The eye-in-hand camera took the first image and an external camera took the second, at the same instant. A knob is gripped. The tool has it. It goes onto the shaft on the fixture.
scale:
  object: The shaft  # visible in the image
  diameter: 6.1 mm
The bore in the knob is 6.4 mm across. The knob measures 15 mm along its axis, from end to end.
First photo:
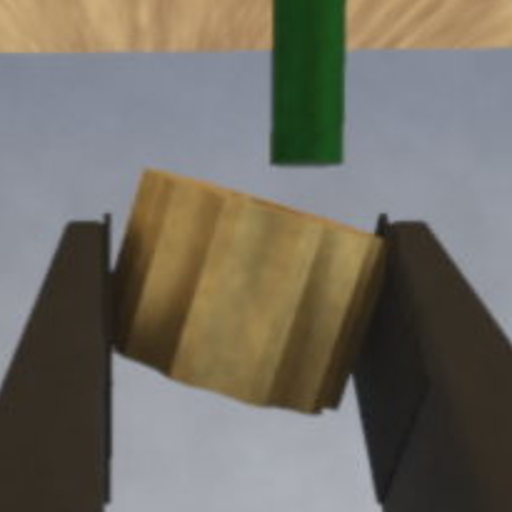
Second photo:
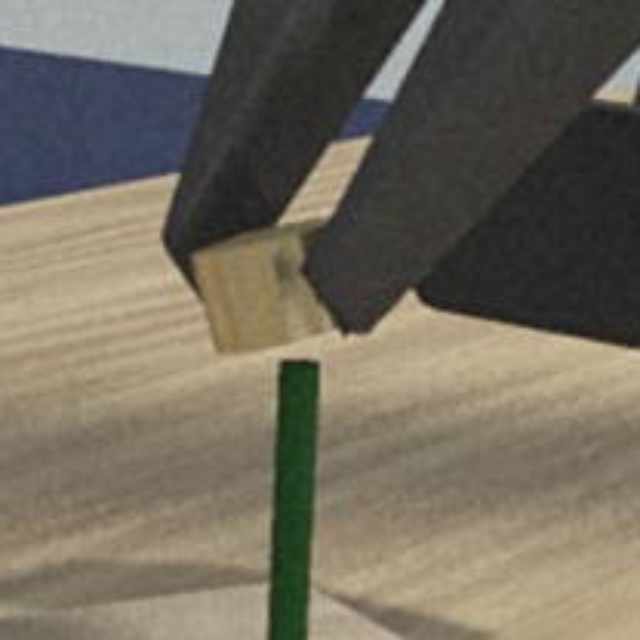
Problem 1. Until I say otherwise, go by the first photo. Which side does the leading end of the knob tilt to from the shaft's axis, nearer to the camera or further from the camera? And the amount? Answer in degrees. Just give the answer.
Nearer, 4°

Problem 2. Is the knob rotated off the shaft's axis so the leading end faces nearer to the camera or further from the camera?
Nearer

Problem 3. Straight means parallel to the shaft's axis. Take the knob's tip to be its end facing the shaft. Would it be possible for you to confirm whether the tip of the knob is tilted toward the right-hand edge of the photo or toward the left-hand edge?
It is tilted toward the right-hand edge.

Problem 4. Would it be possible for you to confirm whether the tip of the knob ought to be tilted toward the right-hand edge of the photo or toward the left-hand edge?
It ought to be tilted toward the left-hand edge.

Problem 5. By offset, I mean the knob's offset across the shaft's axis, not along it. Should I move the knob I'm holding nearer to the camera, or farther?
I should move it farther.
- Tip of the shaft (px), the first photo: [306, 164]
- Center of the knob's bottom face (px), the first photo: [268, 204]
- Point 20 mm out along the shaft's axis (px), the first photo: [302, 398]
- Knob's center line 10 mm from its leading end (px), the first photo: [231, 317]
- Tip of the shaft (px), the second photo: [299, 362]
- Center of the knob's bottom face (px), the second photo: [288, 333]
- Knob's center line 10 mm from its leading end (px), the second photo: [271, 267]
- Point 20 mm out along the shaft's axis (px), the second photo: [305, 225]
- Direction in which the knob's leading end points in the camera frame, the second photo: [0.25, 0.96, 0.11]
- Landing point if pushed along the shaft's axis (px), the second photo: [287, 357]
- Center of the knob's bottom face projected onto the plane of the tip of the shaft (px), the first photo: [268, 162]
